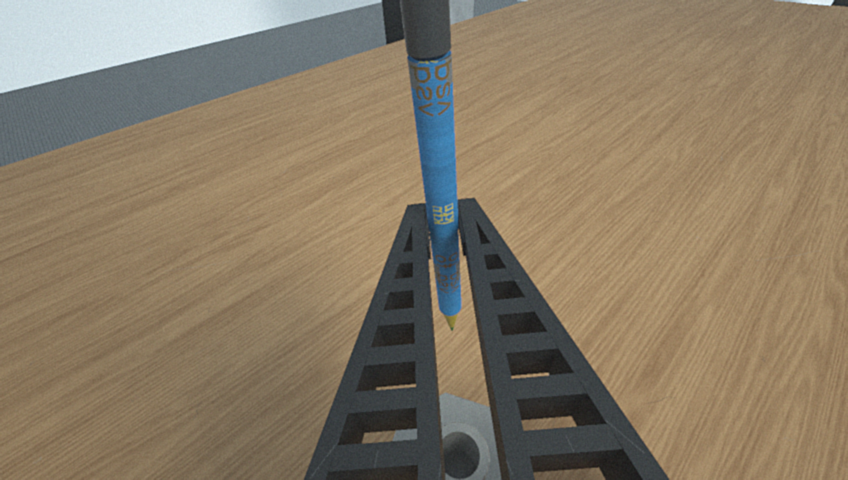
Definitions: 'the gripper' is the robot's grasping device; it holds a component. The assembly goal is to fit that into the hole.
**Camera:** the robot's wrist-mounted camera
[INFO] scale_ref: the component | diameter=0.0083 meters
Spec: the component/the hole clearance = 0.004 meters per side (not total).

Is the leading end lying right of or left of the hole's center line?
Left

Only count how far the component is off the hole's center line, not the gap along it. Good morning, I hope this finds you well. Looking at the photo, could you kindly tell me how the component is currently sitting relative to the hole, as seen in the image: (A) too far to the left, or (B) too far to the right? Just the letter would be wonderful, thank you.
A
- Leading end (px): (452, 330)
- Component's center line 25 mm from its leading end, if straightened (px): (452, 291)

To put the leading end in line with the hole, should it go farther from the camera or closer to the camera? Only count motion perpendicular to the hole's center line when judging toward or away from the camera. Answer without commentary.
Closer

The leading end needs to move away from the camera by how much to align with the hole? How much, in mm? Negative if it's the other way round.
-35.6

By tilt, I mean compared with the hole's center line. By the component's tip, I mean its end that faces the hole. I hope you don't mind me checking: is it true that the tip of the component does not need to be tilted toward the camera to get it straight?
No

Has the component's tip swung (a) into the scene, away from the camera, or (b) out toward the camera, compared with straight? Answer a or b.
a
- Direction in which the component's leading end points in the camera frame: [0.10, 0.68, 0.73]
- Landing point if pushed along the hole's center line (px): (451, 365)

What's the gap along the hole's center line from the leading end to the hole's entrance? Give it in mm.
Unclear when looking along the axis: probably 21 to 38 mm. A look from the side would help.
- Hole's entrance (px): (458, 454)

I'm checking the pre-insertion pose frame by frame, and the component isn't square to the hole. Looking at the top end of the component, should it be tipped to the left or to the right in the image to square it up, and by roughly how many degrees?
To the right, about 2.7°

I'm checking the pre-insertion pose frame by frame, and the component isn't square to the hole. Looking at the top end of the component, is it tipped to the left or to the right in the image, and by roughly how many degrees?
To the left, about 2.7°
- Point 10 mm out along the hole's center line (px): (459, 446)
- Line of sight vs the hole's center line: 14.8°
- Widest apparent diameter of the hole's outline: 48 px
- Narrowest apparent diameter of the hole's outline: 42 px
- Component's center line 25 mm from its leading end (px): (449, 294)
